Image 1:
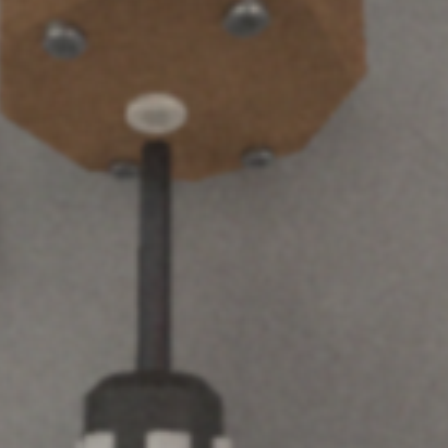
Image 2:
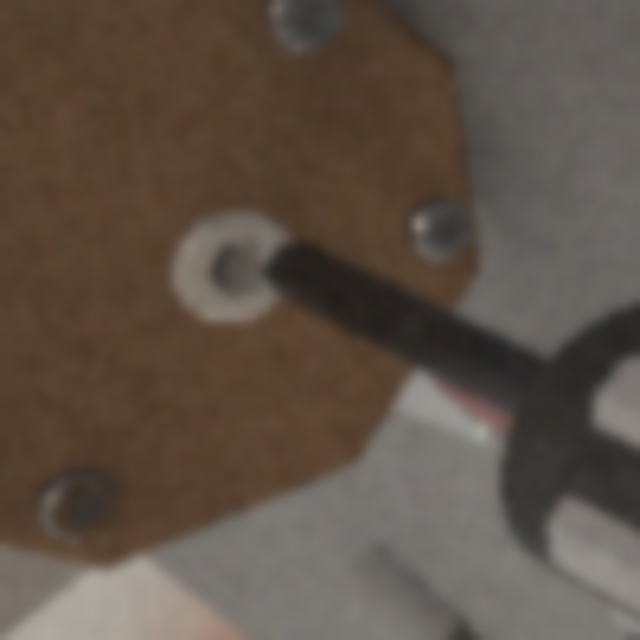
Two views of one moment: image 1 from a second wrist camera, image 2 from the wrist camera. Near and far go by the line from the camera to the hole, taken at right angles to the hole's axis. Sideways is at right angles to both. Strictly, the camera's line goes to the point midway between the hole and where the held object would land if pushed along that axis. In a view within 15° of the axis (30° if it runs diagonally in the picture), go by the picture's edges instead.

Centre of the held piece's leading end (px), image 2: (290, 267)
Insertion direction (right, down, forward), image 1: [0.00, -0.98, 0.19]

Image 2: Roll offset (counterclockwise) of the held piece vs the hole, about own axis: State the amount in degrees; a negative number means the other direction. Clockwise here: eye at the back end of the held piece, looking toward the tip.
0.0
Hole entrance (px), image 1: (156, 118)

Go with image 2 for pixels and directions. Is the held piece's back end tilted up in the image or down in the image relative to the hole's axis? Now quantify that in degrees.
Down, 0.2°
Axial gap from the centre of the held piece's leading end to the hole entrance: 4 mm
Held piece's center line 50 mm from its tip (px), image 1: (153, 428)
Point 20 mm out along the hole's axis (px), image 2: (372, 336)
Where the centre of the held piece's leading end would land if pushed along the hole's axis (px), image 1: (156, 126)
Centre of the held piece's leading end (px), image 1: (156, 145)
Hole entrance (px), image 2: (241, 269)
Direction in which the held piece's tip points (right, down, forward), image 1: [0.01, -0.98, 0.19]
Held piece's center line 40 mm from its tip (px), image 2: (583, 414)

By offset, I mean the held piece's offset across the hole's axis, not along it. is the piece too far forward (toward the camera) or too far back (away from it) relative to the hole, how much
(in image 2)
too far back, 1 mm

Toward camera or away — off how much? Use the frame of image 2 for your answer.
1 mm away from the camera.
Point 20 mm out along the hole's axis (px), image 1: (156, 227)
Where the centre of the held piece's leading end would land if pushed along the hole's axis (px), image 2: (267, 255)
